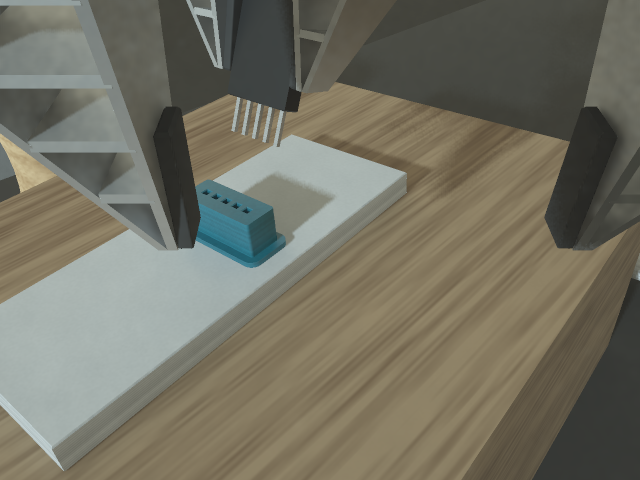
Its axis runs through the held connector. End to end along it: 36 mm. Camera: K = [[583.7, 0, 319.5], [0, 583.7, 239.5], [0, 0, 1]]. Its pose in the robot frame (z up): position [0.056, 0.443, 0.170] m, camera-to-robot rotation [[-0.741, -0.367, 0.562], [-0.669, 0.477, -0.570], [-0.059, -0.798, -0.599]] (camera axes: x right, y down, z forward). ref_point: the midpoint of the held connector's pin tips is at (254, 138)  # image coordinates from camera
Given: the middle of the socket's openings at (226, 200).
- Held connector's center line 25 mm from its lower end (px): (275, 28)
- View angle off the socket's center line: 58°
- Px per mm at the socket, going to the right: 4.2
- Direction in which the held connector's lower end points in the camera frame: [-0.21, 0.93, 0.29]
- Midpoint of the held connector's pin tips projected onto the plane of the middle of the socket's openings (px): (261, 183)
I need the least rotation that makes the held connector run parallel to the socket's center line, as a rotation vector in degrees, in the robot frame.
[-25, -1, 0]
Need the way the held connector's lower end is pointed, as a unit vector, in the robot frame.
[-0.02, 0.42, -0.91]
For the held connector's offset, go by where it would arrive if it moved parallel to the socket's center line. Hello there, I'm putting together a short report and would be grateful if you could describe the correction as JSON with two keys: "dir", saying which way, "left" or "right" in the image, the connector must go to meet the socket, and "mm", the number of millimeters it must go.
{"dir": "left", "mm": 9.0}
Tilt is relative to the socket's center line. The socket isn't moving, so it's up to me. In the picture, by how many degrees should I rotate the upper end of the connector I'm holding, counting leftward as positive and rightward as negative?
19°
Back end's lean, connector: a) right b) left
a
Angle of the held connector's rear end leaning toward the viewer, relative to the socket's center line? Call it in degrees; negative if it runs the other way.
-17
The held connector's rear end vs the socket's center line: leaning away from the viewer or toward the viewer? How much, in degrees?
Away, 17°
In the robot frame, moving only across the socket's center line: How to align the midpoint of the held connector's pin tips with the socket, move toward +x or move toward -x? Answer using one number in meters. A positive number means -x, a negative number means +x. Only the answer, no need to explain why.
-0.0010
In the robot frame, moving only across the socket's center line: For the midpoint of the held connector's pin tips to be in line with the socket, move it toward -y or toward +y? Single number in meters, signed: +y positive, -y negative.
0.0105
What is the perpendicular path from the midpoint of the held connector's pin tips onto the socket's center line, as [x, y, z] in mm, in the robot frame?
[1.0, 10.5, 0.0]
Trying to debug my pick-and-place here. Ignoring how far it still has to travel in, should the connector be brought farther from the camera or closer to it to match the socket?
Closer
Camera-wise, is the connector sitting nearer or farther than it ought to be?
farther
